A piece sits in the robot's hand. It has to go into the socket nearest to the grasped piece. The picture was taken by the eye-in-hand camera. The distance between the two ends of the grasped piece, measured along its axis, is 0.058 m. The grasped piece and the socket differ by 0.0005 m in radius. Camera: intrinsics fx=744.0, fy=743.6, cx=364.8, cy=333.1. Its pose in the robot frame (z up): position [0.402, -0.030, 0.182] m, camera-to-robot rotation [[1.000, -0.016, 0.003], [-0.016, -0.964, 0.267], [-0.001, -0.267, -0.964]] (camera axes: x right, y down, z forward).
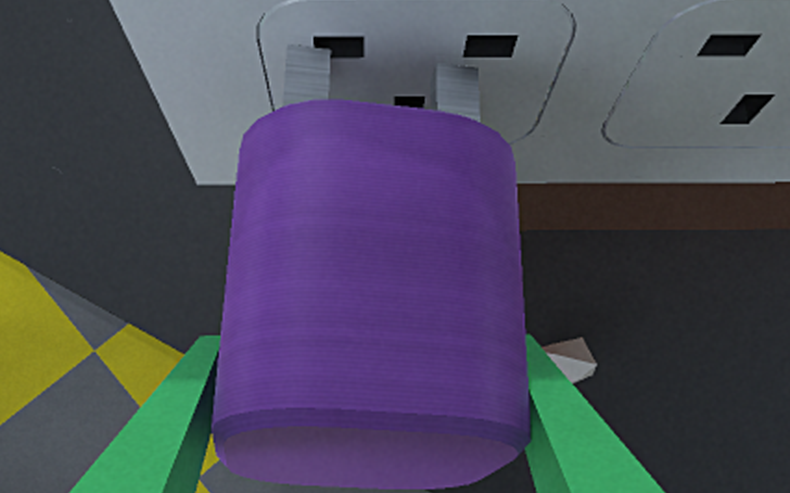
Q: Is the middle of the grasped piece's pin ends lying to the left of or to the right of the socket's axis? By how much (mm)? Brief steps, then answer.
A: Tip at (372, 103), socket at (410, 85)
Gap along the axis ≈ 1.7 mm
Pushed straight in, it lands at (372, 94)
Its miss has a component of 38.8 px to the left
Scale that way ≈ 6.26 px/mm
Offset = 38.8 / 6.26 = 6.2 mm
Final answer: 6.2 mm left
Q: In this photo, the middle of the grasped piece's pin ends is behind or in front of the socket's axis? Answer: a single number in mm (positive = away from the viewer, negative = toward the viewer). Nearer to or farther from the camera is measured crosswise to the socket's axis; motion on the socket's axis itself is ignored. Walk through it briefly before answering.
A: Tip at (372, 103), socket at (410, 85)
Gap along the axis ≈ 1.7 mm
Pushed straight in, it lands at (372, 94)
Its miss has a component of 7.9 px away from the viewer
Scale that way ≈ 3.64 px/mm
Offset = 7.9 / 3.64 = 2.2 mm
Final answer: 2.2
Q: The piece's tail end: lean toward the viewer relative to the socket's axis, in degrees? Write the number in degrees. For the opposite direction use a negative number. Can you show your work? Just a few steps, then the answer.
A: Tip at (372, 103)
50 mm back along its center line: (364, 404)
If it were straight, that would be at (374, 411)
The difference has a component of 6.2 px toward the viewer
At about 1.24 px/mm, that's 6.2 / 1.24 = 5.0 mm
Its tail end leans asin(5.0 / 50) = 6° that way, so its tip points away from the viewer
Final answer: 6
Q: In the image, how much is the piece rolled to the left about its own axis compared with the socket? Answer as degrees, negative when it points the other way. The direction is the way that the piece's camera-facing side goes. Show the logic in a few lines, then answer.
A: Across its tip, its midline runs from (283, 93) to (457, 113)
Matched to the socket, that would run from (284, 102) to (460, 105)
So it's rolled about 8° to the right
Final answer: -8
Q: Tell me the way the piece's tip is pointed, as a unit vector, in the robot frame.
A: [0.04, 0.99, -0.10]
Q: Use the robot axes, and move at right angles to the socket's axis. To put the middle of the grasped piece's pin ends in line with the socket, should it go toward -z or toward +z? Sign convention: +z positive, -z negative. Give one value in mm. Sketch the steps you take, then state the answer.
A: Move to the right ≈ 6.2 mm, along [1.00, -0.01, 0.04]
Move away from the viewer ≈ -2.2 mm, along [0.04, 0.00, -1.00]
z: 6.2 × 0.04 + -2.2 × -1.0 = 2.4 mm
Final answer: 2.4
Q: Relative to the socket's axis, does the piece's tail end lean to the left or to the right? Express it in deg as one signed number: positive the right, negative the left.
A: -1
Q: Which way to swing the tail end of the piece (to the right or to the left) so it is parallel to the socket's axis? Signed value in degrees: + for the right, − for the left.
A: 1
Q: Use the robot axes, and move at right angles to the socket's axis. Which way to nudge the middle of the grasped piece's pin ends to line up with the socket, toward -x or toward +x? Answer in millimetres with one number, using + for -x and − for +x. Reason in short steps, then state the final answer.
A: Move to the right ≈ 6.2 mm, along [1.00, -0.01, 0.04]
Move away from the viewer ≈ -2.2 mm, along [0.04, 0.00, -1.00]
x: 6.2 × 1.0 + -2.2 × 0.04 = 6.1 mm
Final answer: -6.1
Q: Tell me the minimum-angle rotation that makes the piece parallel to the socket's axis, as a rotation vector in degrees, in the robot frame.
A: [6, 0, 2]
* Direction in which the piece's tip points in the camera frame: [0.02, -0.93, 0.36]
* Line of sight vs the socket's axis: 56°
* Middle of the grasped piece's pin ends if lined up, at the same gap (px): (411, 94)
